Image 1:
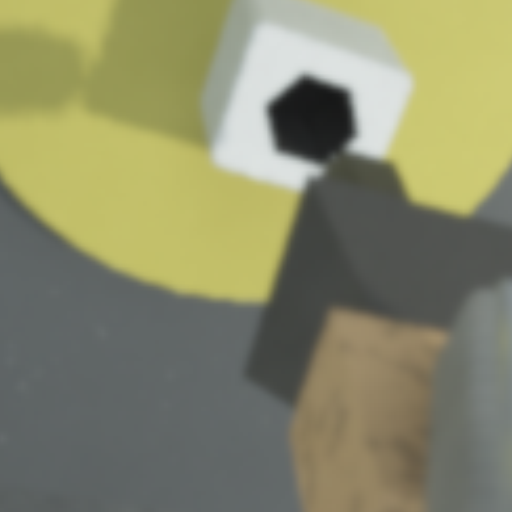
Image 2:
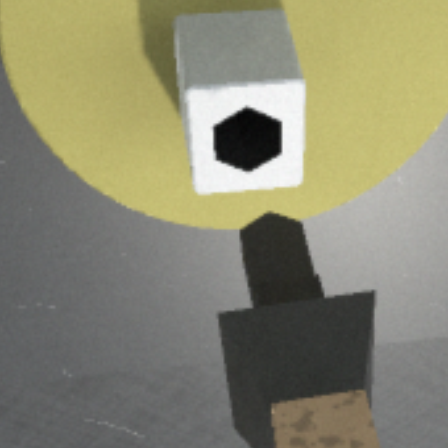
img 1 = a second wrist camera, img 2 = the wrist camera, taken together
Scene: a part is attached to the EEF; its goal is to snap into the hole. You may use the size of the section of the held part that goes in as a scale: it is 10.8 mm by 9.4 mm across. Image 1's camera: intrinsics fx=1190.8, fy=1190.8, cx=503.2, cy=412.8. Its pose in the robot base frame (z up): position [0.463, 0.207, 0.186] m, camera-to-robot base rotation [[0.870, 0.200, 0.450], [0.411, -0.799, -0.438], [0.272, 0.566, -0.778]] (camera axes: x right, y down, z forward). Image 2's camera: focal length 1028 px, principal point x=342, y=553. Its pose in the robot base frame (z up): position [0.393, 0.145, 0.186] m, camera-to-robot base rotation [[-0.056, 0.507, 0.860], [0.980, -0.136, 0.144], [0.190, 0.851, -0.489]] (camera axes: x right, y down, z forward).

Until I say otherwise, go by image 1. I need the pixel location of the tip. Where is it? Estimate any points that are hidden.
x=356, y=192
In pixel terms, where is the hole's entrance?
x=312, y=121
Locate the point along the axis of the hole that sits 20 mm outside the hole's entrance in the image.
x=339, y=190
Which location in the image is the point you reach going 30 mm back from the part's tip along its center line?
x=407, y=332
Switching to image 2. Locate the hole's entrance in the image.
x=247, y=140
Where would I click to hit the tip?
x=271, y=238
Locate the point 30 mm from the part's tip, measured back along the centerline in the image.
x=306, y=388
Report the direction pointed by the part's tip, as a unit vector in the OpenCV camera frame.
[-0.19, -0.84, 0.51]
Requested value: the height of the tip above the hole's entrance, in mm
20 mm
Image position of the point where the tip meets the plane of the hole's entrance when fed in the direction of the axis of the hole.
x=251, y=149
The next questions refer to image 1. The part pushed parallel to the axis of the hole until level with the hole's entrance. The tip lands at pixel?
x=327, y=121
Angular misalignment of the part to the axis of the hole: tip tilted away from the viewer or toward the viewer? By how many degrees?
away, 1.2°
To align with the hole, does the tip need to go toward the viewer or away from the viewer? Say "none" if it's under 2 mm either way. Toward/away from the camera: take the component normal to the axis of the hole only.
none
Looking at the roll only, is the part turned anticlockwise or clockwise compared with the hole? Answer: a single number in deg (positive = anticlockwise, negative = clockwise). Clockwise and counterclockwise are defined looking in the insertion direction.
+3.1
